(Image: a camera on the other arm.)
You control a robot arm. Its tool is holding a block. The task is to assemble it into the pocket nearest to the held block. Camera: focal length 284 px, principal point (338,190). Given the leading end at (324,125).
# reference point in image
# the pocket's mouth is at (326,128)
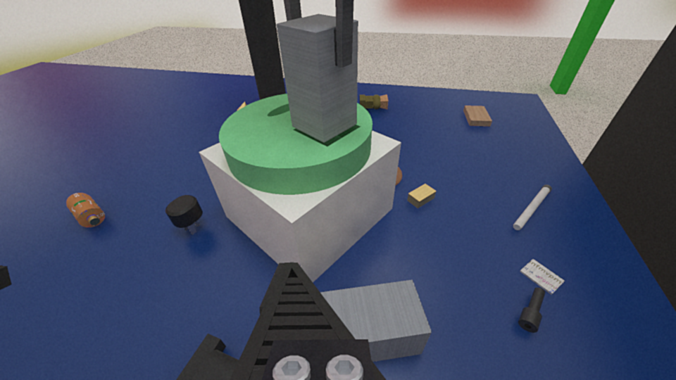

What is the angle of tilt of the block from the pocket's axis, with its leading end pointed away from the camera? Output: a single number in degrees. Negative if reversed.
0
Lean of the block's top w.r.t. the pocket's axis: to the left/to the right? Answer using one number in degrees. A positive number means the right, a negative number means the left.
0
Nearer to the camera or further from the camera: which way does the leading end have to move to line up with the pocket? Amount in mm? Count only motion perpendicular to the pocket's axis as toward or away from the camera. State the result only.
1.9 mm nearer
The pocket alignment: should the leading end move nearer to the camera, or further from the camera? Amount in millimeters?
1.9 mm nearer
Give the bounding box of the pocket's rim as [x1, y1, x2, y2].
[292, 112, 361, 146]
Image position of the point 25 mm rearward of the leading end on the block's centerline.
(322,101)
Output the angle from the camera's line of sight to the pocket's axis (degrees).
61
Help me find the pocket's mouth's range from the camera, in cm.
28.2 cm
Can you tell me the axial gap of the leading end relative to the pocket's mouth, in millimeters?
1.8
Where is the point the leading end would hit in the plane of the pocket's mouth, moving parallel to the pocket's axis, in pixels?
(324,127)
